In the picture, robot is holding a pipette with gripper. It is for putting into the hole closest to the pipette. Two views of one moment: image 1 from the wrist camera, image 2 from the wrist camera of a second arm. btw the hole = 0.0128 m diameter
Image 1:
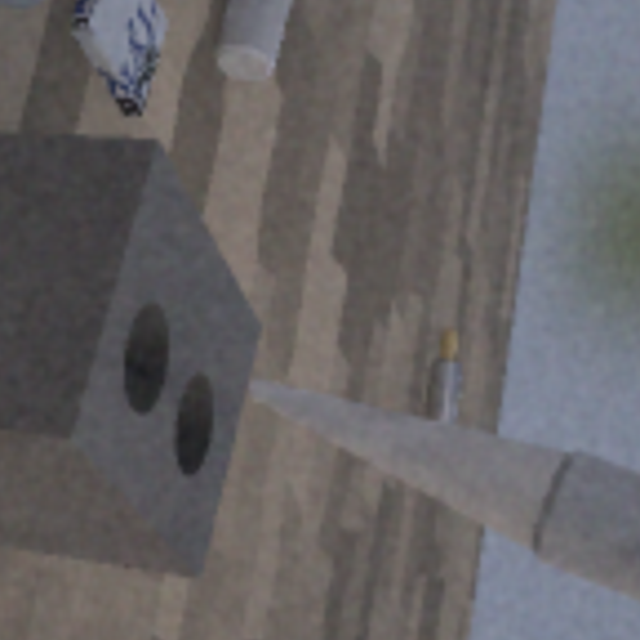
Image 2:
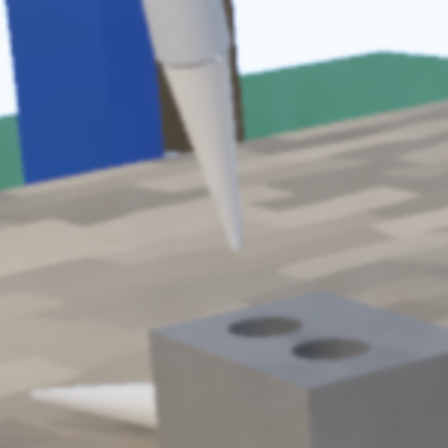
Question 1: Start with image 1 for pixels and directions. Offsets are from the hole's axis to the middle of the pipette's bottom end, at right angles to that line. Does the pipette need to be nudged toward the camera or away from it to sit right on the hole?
Away from it

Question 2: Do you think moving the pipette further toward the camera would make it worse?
Yes

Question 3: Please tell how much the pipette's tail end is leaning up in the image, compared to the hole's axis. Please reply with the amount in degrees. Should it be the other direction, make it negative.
-14

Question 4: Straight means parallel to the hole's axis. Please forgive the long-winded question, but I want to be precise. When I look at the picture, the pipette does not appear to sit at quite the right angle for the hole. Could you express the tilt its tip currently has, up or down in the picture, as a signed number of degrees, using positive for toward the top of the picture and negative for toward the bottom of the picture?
+14°

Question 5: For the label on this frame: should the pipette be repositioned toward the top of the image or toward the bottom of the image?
Top

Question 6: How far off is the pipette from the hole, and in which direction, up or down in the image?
1.9 mm down

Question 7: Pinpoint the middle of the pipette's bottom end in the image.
(252, 387)

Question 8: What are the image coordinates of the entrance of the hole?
(147, 358)

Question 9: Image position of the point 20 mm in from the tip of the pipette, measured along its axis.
(426, 454)

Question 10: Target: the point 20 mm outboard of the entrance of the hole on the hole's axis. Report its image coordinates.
(317, 377)

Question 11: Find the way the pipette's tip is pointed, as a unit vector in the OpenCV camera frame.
[-0.88, -0.32, 0.36]

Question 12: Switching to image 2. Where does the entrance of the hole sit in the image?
(264, 326)

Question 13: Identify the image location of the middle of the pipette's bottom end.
(237, 247)

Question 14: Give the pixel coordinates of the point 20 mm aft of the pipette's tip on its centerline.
(212, 134)

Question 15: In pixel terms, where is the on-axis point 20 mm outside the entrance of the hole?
(256, 208)

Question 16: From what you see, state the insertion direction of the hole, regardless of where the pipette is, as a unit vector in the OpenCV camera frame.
[0.03, 0.93, 0.36]

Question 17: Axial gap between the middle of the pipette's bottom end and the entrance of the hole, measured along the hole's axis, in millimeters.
13.8 mm

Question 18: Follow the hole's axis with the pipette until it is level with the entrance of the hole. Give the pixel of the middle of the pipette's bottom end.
(243, 327)

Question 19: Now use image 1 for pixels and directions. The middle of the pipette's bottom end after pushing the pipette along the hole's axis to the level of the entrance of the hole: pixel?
(135, 374)
